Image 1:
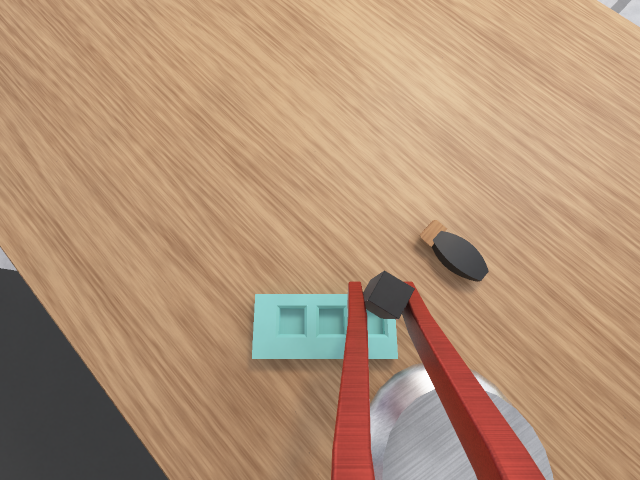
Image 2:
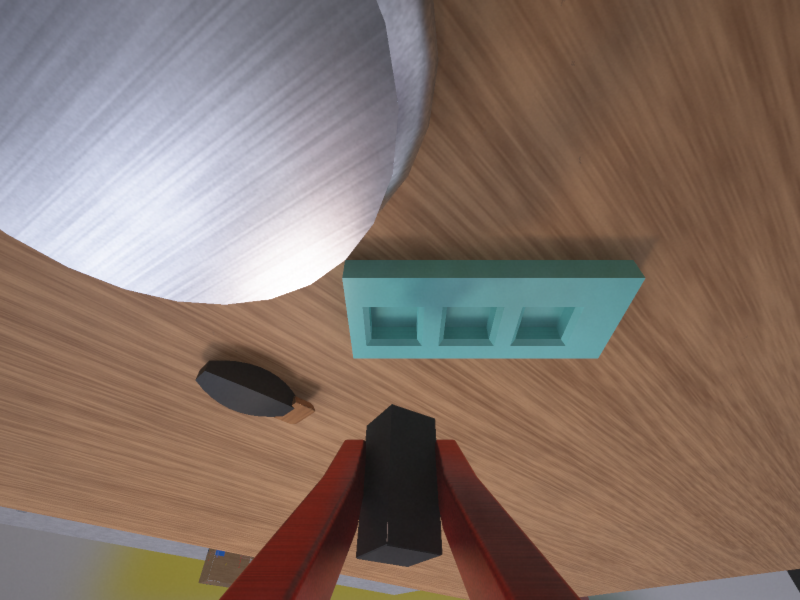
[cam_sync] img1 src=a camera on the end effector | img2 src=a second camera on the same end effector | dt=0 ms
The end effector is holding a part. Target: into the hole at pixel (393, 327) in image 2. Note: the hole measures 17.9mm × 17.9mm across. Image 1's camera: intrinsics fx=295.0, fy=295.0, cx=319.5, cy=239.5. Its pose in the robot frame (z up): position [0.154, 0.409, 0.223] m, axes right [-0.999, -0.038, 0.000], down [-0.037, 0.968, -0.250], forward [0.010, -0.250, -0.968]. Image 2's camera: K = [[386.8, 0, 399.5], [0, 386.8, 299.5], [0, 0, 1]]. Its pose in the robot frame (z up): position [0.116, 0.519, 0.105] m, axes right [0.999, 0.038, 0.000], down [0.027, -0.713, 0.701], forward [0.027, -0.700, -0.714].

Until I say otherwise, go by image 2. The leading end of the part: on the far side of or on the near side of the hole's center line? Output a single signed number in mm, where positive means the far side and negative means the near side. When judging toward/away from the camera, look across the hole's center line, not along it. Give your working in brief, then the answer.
Tip at [400, 421], hole at [393, 327]
Gap along the axis ≈ 30.3 mm
Pushed straight in, it lands at [400, 350]
Its miss has a component of 22.8 px to the far side
Scale that way ≈ 1.68 px/mm
Offset = 22.8 / 1.68 = 13.6 mm
Answer: 13.6
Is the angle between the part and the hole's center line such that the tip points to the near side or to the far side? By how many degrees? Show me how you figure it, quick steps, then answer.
If it were straight, the part would be seen about 62° from end-on
It's seen about 62° from end-on
Its rear end leans 62 - 62 = 0°
Answer: 0°
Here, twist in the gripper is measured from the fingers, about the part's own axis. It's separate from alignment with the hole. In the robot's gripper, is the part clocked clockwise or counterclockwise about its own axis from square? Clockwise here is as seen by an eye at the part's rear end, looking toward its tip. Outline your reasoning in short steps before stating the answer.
Across its tip, its midline runs from [378, 414] to [421, 428]
Square in the fingers, that would run from [375, 421] to [425, 421]
So it's rolled about 32° clockwise
Answer: Clockwise
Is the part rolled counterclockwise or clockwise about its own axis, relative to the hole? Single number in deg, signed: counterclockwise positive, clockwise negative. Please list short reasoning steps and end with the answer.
Across its tip, its midline runs from [378, 414] to [421, 428]
Matched to the hole, that would run from [375, 421] to [425, 421]
So it's rolled about 32° clockwise
Answer: -32
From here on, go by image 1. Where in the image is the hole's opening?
[372, 321]
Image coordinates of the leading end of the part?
[375, 298]
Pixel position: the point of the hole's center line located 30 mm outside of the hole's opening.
[380, 322]
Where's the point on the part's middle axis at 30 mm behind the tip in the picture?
[387, 295]
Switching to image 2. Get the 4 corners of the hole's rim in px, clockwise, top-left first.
[368, 311], [418, 311], [417, 343], [371, 343]
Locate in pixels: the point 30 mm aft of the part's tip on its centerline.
[398, 519]
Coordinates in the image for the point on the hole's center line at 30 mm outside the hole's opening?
[392, 399]
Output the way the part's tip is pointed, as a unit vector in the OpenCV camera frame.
[0.02, -0.70, 0.71]
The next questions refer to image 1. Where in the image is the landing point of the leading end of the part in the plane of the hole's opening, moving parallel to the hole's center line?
[367, 301]
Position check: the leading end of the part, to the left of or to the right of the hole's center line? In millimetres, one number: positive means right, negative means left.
-2.4
